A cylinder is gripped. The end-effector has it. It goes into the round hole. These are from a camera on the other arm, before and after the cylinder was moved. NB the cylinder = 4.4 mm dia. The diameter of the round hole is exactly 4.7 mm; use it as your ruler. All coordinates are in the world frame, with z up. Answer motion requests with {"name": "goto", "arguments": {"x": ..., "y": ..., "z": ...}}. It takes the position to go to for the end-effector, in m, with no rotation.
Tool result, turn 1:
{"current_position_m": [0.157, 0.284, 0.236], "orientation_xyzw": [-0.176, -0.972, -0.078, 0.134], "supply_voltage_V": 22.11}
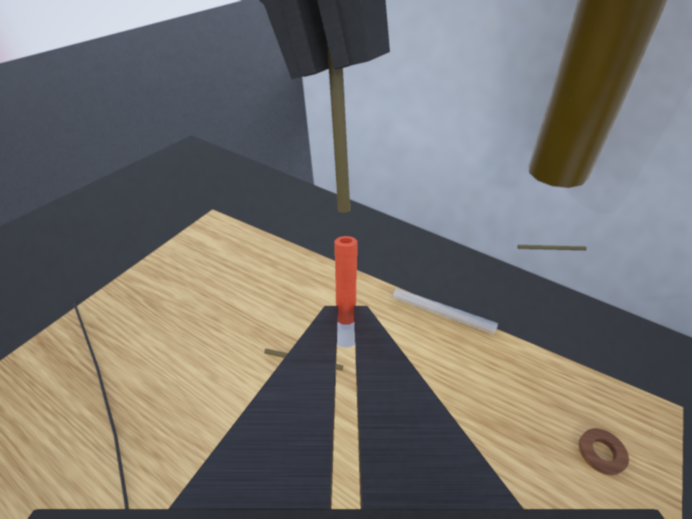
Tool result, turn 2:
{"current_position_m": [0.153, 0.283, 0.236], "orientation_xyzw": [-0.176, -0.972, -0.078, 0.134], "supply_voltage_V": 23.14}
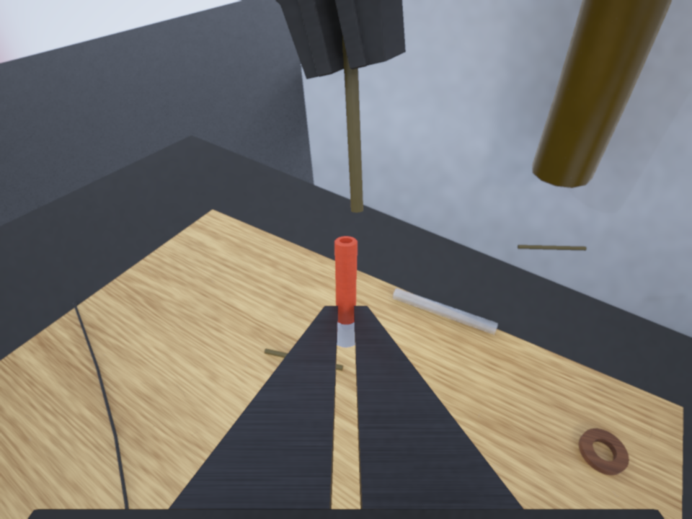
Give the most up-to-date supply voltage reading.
23.14 V
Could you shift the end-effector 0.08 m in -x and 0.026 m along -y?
{"name": "goto", "arguments": {"x": 0.073, "y": 0.257, "z": 0.236}}
